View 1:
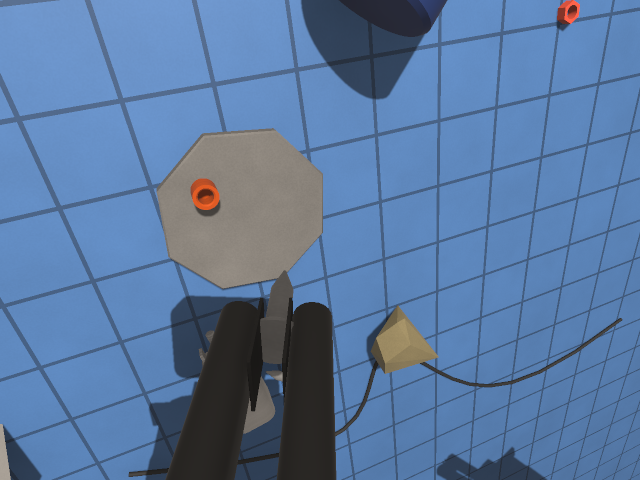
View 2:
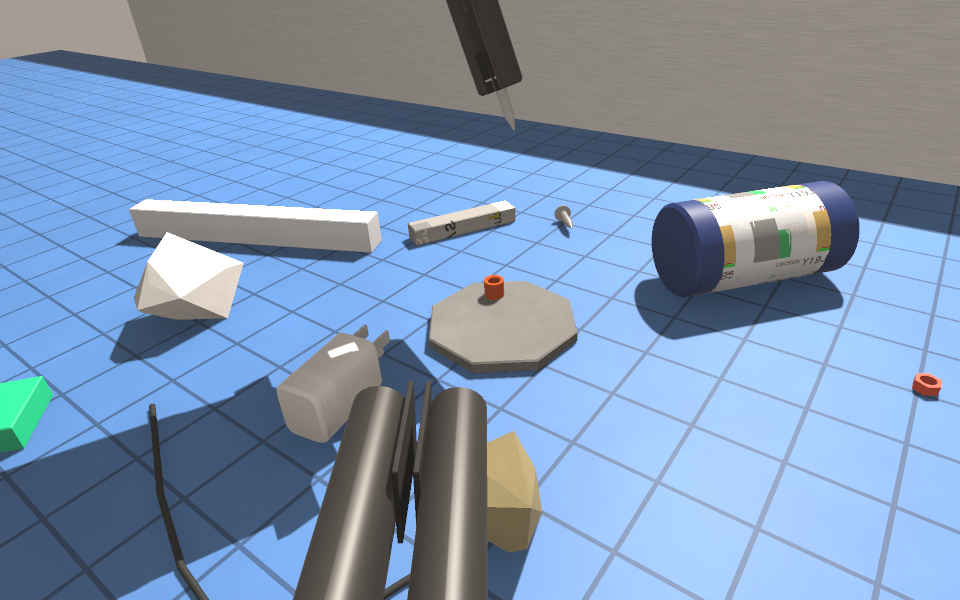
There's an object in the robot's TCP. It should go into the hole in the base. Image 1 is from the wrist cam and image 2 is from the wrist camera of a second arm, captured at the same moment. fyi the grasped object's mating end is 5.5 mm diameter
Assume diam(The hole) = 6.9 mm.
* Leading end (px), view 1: (284, 271)
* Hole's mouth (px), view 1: (206, 197)
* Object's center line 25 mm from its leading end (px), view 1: (275, 338)
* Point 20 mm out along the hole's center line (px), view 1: (212, 214)
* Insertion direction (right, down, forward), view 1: [-0.35, -0.41, 0.84]
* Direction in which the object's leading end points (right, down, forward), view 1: [0.01, -0.49, 0.87]
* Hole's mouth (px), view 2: (493, 279)
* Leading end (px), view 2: (514, 130)
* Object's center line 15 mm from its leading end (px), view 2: (504, 99)
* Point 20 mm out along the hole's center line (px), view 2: (492, 248)
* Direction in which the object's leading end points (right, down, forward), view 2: [0.34, 0.89, 0.31]
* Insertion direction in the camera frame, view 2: [0.05, 0.85, 0.53]
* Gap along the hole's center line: 85.1 mm
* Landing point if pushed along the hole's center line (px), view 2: (517, 280)
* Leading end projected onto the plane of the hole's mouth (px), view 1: (229, 177)

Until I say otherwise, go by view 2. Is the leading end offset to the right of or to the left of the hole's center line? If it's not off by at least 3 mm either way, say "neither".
Right

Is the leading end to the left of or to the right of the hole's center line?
Right

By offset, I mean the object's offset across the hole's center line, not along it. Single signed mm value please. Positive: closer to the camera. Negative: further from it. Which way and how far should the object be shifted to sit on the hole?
-1.9

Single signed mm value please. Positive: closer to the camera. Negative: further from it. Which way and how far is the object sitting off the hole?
1.9

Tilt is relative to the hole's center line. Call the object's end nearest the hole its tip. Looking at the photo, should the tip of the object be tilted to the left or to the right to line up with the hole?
To the left.

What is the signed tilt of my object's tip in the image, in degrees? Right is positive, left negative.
17.5°

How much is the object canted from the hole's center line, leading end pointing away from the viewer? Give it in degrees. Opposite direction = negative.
-12.0

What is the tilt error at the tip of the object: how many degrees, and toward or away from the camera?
12.0° toward the camera
